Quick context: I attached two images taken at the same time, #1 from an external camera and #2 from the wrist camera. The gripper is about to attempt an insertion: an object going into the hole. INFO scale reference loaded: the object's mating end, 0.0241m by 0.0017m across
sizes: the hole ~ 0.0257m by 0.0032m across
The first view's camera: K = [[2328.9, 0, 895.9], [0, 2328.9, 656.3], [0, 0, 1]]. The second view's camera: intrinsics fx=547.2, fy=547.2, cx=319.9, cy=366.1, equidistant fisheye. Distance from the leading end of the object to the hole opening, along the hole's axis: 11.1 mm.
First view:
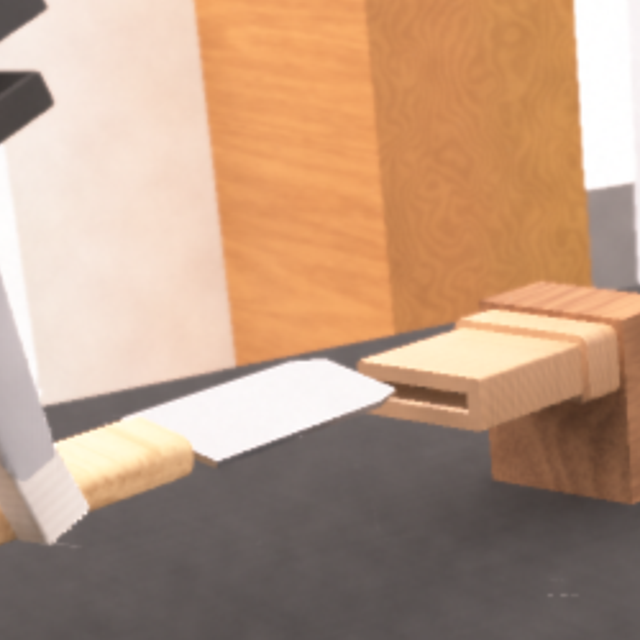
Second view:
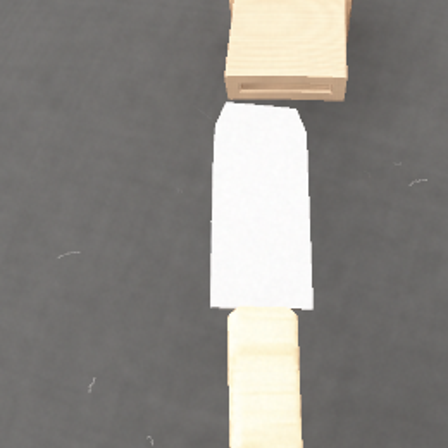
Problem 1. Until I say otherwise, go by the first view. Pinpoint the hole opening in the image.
(419, 395)
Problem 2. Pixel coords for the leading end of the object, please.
(359, 375)
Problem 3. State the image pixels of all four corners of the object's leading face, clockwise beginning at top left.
(324, 359), (395, 388), (395, 392), (324, 362)
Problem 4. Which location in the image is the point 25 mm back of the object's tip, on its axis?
(279, 404)
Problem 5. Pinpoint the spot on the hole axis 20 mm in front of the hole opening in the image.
(355, 417)
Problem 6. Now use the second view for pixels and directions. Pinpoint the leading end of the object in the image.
(261, 106)
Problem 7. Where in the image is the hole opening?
(285, 87)
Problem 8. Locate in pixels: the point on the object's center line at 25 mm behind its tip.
(260, 187)
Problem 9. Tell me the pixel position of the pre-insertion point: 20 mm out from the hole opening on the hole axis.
(283, 145)
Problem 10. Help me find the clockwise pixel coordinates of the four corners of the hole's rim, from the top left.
(240, 84), (331, 85), (330, 92), (241, 91)
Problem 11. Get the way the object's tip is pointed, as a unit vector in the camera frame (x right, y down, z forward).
[-0.04, -0.99, 0.13]
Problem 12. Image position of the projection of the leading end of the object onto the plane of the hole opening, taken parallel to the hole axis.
(263, 74)
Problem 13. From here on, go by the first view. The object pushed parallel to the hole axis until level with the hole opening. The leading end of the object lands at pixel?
(395, 364)
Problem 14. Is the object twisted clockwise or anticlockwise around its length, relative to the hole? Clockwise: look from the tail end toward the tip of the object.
clockwise
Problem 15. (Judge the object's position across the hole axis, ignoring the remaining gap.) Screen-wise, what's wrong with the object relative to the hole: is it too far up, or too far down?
It's too far up on the screen.
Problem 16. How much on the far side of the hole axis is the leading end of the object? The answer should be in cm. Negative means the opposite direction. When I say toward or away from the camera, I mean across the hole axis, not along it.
0.36
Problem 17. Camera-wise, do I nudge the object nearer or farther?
nearer
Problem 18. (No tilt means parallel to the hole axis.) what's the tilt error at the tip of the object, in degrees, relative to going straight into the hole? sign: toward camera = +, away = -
-3°
